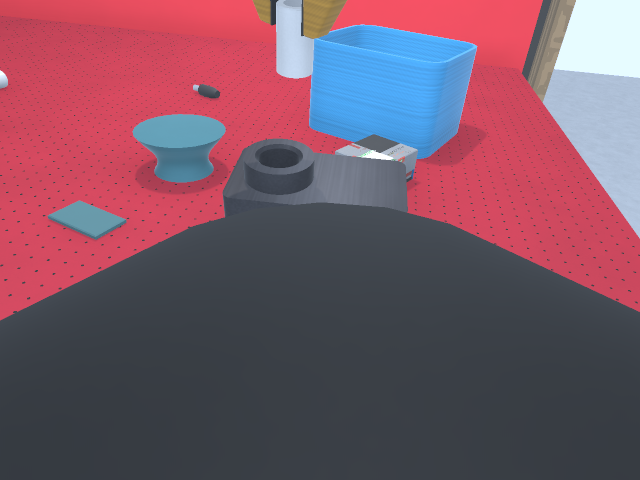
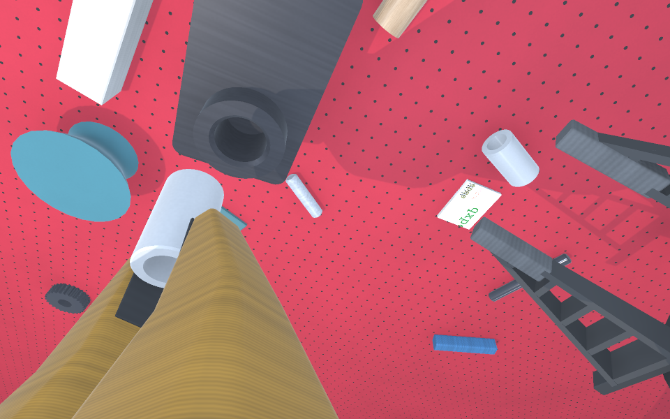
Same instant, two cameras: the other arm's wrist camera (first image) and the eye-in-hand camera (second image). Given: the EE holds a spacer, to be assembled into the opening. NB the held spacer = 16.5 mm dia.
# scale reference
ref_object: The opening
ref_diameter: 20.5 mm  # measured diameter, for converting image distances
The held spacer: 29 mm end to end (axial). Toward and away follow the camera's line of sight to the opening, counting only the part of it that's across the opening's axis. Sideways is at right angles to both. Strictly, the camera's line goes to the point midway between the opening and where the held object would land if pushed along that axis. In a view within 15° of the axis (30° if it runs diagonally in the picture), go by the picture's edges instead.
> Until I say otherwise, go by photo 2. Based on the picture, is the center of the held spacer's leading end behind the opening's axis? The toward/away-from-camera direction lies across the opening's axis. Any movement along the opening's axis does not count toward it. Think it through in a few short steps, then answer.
Photo 2: tip at (195, 191), opening at (239, 142)
Photo 1: tip at (294, 70), opening at (279, 155)
Let g be the gap along the axis, d the offset away from photo 2's camera, and s the offset to the right in photo 2
s ≈ -7.9 mm
In photo 2 it looks 17.9 mm out along the axis: 0.57 g + 0.82 d + 0.04 s = 17.9
In photo 1 it looks 38.0 mm out along the axis: 0.87 g + 0.12 d - 0.48 s = 38.0
Solving: g = 40.1 mm, d = -5.7 mm
Final answer: No
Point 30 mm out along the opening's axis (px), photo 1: (278, 97)
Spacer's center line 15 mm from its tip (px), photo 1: (295, 36)
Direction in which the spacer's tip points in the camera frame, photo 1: [-0.05, 0.74, 0.67]
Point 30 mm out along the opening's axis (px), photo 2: (223, 191)
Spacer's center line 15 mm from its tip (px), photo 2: (182, 228)
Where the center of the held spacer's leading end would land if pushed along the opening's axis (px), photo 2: (224, 123)
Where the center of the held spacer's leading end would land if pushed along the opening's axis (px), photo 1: (293, 149)
